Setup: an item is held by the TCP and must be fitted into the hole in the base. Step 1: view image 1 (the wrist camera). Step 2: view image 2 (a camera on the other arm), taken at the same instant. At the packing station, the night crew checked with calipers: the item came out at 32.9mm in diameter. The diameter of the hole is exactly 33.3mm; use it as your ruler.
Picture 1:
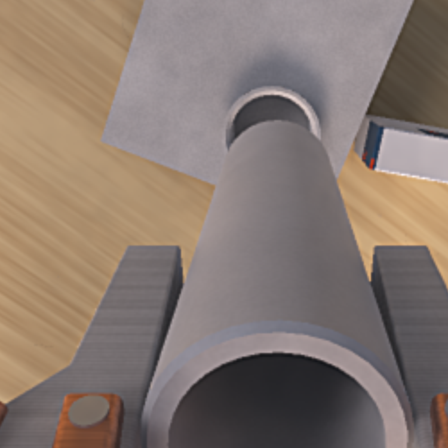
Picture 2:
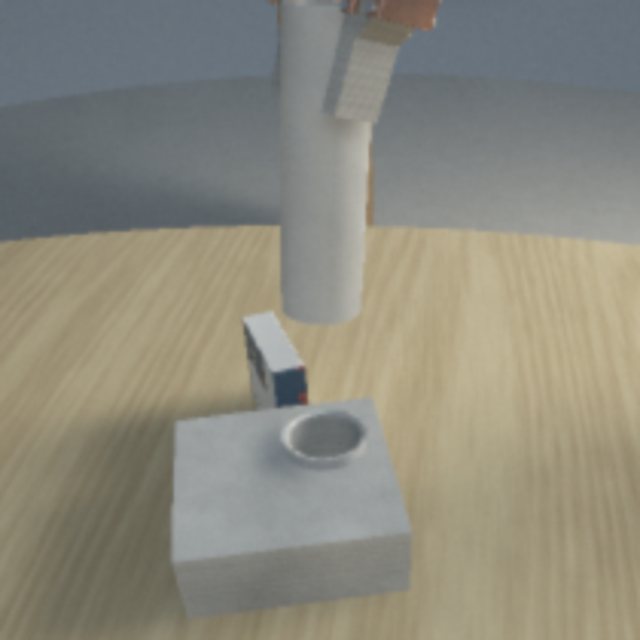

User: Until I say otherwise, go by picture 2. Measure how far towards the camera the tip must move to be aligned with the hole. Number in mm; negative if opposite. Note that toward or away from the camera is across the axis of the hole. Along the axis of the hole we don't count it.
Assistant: 3.4

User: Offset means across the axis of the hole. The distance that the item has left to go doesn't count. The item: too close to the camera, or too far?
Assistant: Too far

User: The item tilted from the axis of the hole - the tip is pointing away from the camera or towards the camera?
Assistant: towards

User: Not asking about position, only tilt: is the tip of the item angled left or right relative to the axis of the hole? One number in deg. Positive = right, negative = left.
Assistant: -4
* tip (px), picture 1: (277, 174)
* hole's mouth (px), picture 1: (271, 137)
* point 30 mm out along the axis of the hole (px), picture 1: (270, 148)
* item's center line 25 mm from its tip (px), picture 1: (277, 198)
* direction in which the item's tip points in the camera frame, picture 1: [0.00, -0.36, 0.93]
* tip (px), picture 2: (321, 307)
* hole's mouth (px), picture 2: (324, 432)
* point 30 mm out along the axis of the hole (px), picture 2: (321, 378)
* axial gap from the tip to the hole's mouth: 63.7 mm
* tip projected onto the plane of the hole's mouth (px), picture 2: (328, 428)
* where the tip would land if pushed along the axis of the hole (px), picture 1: (276, 145)

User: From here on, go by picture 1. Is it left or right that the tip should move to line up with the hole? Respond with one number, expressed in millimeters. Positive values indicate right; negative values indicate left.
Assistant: -2.2

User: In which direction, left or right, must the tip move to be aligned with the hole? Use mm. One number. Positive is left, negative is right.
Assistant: 2.2
